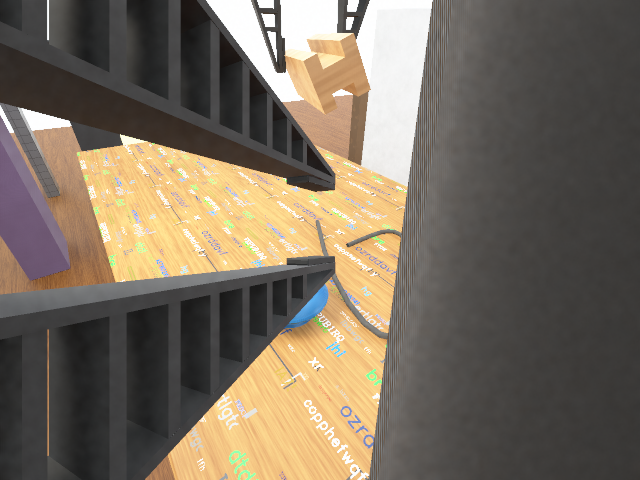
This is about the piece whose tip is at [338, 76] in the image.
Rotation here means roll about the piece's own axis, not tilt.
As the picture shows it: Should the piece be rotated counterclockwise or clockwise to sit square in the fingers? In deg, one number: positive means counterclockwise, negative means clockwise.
-25
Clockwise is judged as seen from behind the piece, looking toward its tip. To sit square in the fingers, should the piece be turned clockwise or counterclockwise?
counterclockwise
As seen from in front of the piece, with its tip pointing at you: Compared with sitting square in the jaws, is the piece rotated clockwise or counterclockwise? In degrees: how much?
counterclockwise, 25°
